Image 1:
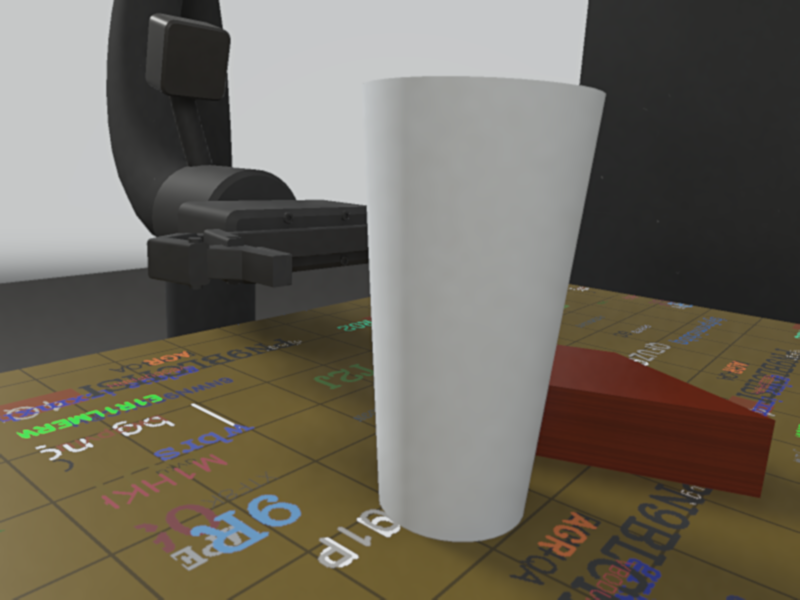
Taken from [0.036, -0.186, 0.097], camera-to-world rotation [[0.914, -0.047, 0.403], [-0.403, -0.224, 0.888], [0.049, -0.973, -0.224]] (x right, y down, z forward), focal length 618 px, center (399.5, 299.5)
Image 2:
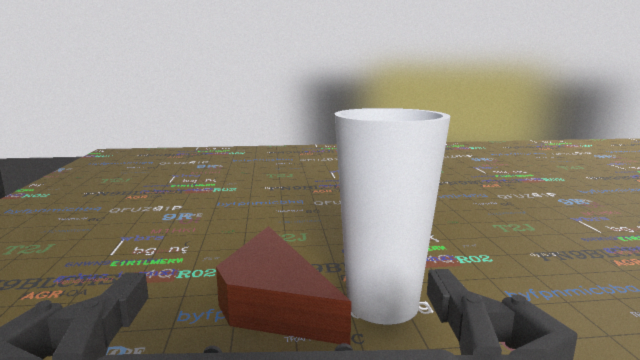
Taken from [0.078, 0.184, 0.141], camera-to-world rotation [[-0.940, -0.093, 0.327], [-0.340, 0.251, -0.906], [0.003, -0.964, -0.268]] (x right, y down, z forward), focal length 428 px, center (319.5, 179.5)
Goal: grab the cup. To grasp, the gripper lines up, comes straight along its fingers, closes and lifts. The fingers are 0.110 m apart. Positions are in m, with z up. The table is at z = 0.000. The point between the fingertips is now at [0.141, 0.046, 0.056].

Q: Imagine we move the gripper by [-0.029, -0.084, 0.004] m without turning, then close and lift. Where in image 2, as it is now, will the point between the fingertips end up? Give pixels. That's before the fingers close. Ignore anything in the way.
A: [399, 213]

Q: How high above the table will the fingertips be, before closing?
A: 0.060 m

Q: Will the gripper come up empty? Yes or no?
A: No

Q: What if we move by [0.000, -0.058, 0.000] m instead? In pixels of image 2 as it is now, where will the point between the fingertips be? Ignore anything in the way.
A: [334, 230]

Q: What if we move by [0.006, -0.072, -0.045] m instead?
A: [330, 293]
